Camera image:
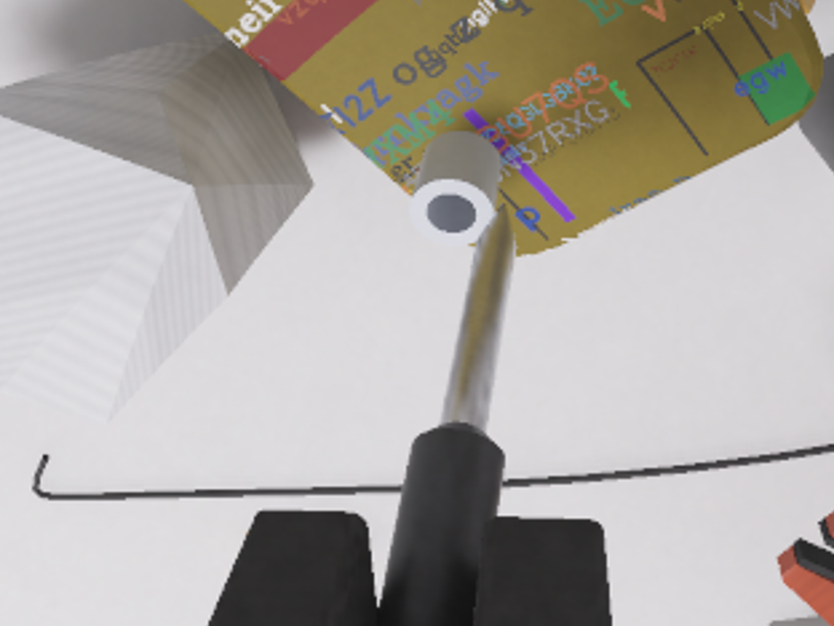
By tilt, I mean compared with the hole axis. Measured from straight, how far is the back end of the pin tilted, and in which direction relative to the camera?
6°, away from the camera

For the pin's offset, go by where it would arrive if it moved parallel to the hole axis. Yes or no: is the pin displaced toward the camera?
Yes

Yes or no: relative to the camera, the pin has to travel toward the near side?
No

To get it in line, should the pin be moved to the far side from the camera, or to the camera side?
To the far side from the camera, 2.7 mm.

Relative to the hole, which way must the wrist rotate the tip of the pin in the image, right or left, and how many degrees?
Left, 2 degrees

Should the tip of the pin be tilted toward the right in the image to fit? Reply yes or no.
no

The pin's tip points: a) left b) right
b

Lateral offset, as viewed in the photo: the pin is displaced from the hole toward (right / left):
Right

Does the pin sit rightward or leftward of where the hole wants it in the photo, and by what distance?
Rightward, 5.9 mm
